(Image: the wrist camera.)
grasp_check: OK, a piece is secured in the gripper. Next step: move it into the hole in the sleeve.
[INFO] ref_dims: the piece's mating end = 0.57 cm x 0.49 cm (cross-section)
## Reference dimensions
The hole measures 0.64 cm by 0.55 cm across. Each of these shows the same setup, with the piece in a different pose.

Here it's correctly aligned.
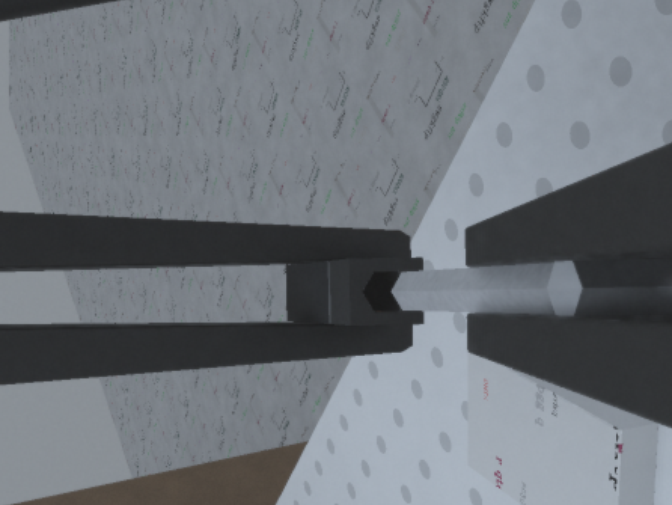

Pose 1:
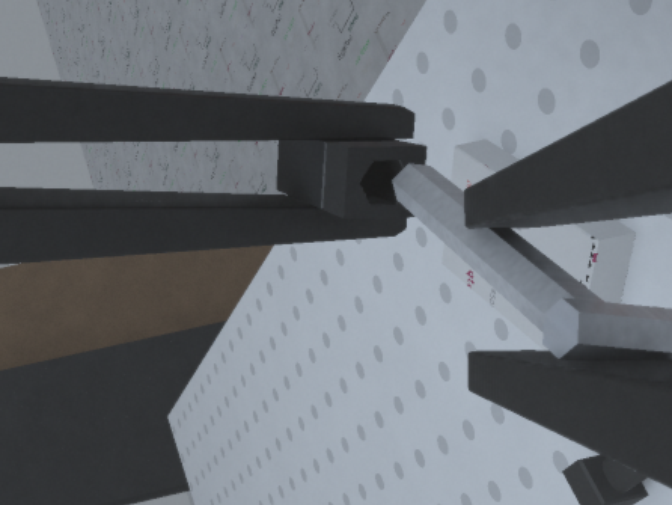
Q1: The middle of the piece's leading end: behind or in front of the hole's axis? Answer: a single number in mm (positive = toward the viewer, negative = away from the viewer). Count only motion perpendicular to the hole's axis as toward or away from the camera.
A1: -2.5
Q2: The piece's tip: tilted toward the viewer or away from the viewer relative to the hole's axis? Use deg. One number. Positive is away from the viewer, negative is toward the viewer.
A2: -5
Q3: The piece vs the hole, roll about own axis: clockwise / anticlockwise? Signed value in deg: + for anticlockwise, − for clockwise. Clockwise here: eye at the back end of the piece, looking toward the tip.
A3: -8
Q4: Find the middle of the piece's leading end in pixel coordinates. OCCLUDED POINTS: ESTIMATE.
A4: [412, 181]
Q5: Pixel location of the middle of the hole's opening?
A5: [385, 182]

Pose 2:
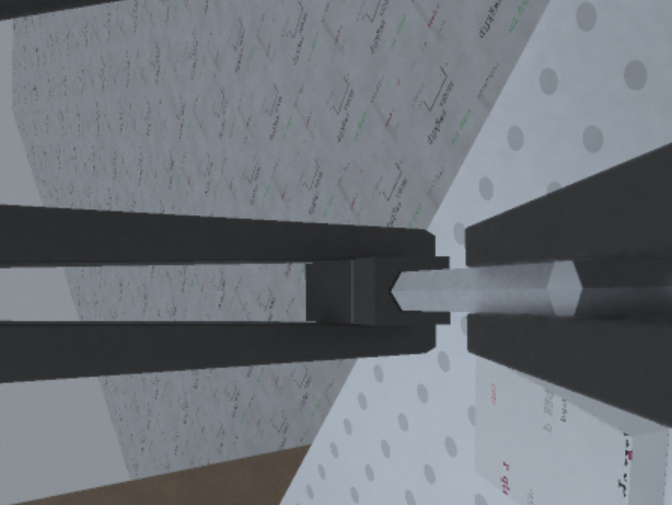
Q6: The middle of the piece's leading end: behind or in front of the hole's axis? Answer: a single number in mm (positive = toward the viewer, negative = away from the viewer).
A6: 2.3
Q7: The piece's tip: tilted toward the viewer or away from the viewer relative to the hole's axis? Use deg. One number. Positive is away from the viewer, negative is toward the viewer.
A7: 0
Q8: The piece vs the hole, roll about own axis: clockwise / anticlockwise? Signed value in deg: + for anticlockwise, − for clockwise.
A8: 1
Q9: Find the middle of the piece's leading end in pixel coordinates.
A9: [412, 291]
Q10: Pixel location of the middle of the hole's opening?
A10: [412, 290]

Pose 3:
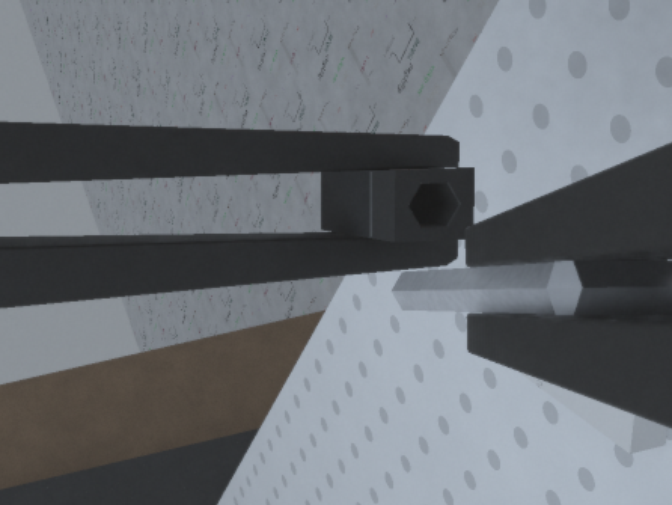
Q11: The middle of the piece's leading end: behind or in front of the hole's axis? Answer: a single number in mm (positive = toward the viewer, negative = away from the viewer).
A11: 0.6
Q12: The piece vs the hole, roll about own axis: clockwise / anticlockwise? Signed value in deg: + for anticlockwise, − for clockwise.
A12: -2
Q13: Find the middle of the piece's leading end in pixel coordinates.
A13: [412, 291]
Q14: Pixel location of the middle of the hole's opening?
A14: [434, 205]

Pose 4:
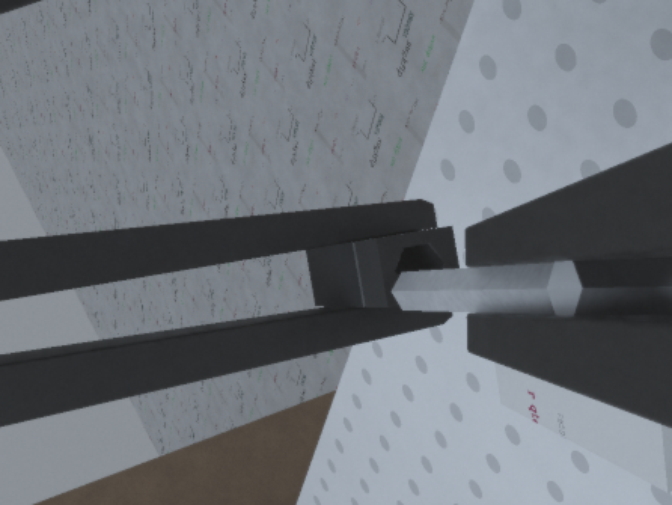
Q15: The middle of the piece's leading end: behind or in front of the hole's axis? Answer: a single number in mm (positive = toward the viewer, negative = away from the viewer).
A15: 2.0
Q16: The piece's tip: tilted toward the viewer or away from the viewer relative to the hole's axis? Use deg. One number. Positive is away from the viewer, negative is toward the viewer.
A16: 0
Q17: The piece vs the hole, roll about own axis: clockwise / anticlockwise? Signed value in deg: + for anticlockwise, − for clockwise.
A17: -9
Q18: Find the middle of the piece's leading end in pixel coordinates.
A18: [412, 291]
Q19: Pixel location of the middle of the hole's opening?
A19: [420, 266]

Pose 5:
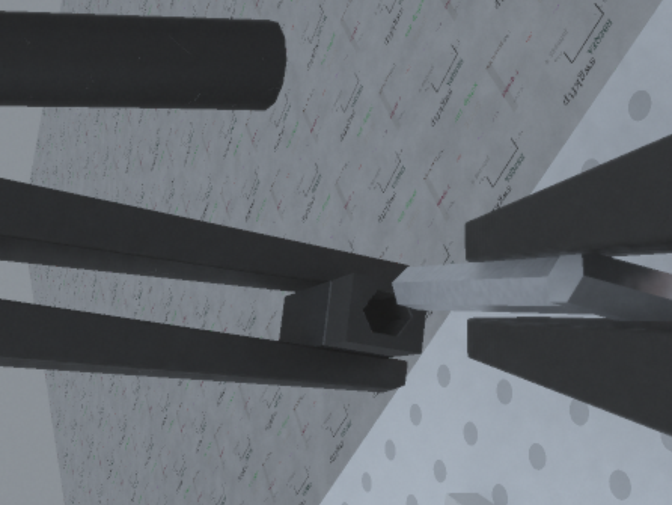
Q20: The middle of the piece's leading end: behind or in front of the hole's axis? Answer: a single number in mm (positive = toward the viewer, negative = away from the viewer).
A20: -2.6
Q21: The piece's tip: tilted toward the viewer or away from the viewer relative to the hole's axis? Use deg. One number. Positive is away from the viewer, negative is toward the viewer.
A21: 2
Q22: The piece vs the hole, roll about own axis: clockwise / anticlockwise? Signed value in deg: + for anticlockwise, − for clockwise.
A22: -6
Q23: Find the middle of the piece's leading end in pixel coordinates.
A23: [412, 288]
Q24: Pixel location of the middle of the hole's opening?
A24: [387, 313]

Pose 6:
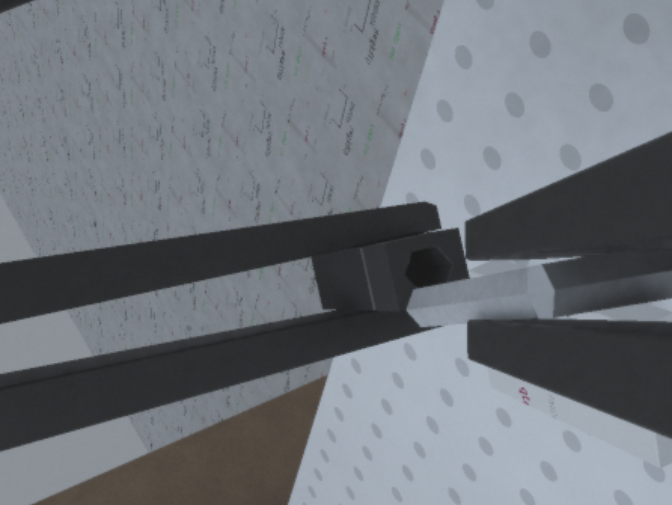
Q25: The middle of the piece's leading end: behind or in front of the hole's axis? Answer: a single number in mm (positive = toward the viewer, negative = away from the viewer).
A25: 2.2
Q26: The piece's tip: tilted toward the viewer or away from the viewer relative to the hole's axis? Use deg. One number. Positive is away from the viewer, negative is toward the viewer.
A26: 7
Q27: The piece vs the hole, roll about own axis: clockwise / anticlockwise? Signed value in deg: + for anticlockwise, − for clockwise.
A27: -3
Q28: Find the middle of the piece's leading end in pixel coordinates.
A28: [427, 306]
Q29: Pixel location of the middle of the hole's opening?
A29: [429, 269]
